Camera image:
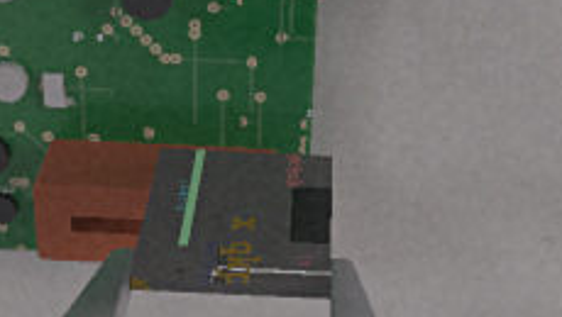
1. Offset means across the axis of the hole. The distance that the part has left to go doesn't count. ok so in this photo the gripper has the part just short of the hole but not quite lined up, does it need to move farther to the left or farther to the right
farther to the left
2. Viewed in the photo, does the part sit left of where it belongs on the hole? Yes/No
No
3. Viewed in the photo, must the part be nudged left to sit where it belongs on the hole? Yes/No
Yes
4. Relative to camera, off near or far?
Near
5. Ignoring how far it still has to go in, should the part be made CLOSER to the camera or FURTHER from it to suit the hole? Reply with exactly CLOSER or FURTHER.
FURTHER
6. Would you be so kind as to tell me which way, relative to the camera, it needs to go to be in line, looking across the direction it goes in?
Away from the camera
